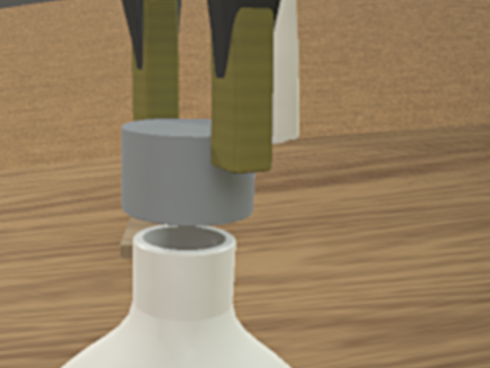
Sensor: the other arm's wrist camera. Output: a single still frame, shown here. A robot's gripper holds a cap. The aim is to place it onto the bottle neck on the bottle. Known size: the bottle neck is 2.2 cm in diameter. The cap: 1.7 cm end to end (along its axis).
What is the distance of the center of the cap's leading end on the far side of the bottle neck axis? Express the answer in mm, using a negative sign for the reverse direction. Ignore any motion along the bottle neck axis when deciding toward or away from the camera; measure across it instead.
0.7
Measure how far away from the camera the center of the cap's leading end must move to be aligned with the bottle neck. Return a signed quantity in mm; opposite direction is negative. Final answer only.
-0.7
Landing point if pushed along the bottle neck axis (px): (186, 236)
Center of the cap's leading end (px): (187, 208)
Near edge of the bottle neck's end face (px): (184, 252)
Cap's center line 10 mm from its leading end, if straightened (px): (187, 162)
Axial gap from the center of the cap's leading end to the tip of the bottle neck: 6.2 mm
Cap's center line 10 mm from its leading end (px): (188, 162)
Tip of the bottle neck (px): (184, 237)
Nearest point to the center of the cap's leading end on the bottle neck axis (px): (184, 209)
